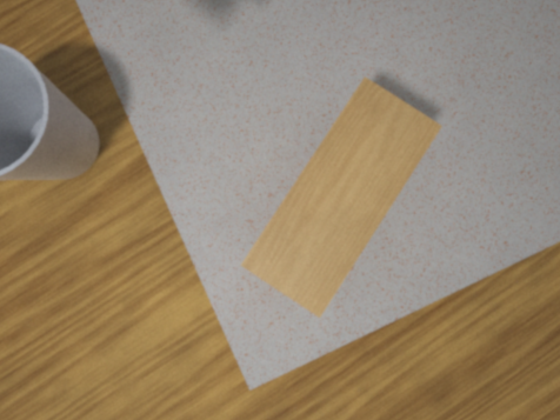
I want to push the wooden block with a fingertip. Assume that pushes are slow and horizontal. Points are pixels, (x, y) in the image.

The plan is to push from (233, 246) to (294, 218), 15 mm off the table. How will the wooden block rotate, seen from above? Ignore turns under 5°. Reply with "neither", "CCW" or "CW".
CCW
